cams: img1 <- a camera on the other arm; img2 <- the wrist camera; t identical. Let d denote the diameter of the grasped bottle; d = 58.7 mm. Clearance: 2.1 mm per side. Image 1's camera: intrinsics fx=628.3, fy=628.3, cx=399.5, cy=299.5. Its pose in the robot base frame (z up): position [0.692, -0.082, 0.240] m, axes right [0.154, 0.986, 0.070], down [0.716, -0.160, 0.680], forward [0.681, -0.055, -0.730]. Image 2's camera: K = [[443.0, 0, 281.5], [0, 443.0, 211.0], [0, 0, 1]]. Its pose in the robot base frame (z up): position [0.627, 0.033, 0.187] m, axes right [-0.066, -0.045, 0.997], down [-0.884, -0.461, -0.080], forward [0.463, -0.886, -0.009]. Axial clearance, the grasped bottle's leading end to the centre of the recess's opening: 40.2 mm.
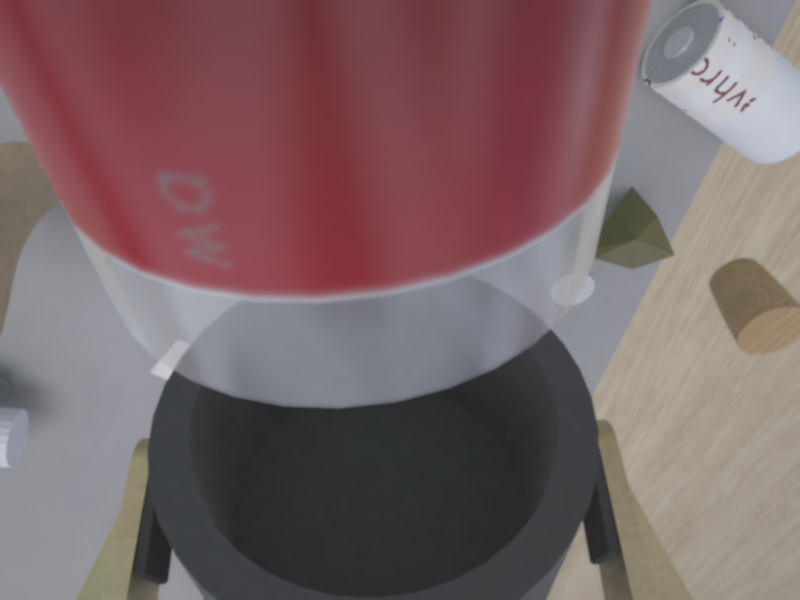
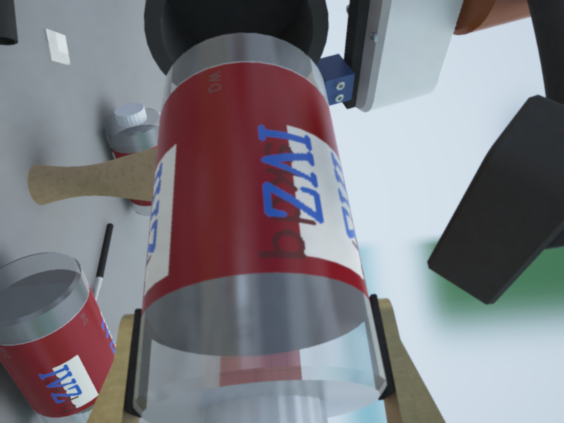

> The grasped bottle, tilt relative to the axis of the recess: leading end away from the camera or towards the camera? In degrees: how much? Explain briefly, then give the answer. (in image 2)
If it were straight, the grasped bottle would be seen about 40° from end-on
It's seen about 42° from end-on
Its rear end leans 42 - 40 = 2° away from the camera, so its leading end points towards the camera
=> 2° towards
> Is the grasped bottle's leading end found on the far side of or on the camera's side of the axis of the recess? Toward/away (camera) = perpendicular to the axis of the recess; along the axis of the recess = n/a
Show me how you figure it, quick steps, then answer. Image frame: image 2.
Image 2: leading end at [245, 101], recess at [238, 35]
Image 1: leading end at [354, 226], recess at [374, 407]
Let g be the gap along the axis, d the offset away from image 2's camera, and s the offset to the right in image 2
s ≈ 0.0 mm
In image 2 it looks 22.2 mm out along the axis: 0.53 g + 0.85 d = 22.2
In image 1 it looks -1.0 mm across the axis (right is positive): -1.0 d - 0.05 s = -1.0
Solving: g = 40.3 mm, d = 1.0 mm
=> Far side
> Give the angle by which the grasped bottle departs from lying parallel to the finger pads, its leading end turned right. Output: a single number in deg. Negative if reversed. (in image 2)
-1
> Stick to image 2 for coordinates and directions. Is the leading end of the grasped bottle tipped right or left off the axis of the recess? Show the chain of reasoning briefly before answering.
Leading end at [245, 101]
50 mm back along its center line: [251, 214]
If it were straight, that would be at [256, 210]
The difference has a component of 4.9 px left
At about 3.33 px/mm, that's 4.9 / 3.33 = 1.5 mm
Its rear end leans asin(1.5 / 50) = 2° that way, so its leading end points right
=> Right
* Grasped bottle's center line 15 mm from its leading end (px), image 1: [341, 118]
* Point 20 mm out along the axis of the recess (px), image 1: [369, 331]
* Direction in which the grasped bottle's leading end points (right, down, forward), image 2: [-0.09, -0.83, 0.55]
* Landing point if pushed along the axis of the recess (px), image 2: [238, 37]
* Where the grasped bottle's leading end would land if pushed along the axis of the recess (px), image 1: [368, 407]
